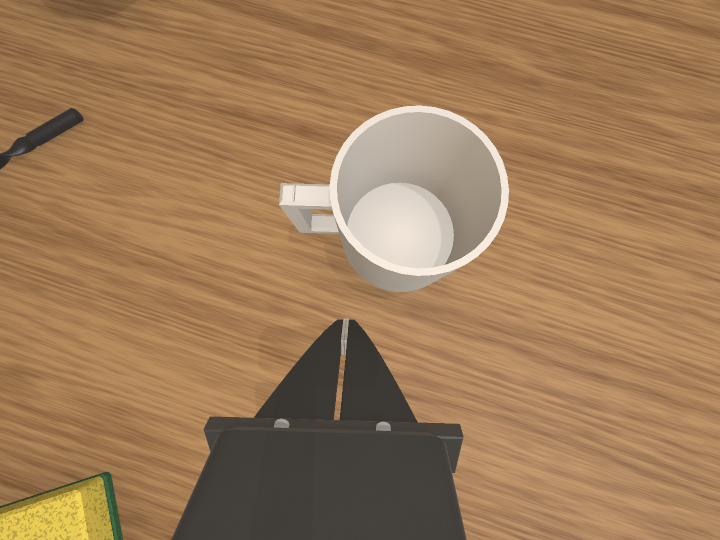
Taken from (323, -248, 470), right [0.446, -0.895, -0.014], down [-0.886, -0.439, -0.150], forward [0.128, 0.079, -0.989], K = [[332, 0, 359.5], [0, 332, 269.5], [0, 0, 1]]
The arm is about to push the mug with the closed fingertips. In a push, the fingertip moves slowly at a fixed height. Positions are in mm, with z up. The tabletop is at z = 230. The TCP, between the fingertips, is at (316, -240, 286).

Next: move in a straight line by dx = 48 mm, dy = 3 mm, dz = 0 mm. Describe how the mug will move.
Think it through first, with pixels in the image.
The push goes from (346, 324) to (379, 246).
In the image, it goes mostly up.
The center of mass is at (396, 219). Projected to the push's height, it's at (399, 209).
The push's line passes through the center of mass.
Pushing up, through the center of mass, slides it with almost no turn.
Answer: It slides along with almost no turn.

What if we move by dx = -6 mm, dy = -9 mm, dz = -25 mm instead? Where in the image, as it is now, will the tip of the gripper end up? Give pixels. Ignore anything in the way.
(356, 339)

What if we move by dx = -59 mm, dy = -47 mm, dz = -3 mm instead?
(375, 467)
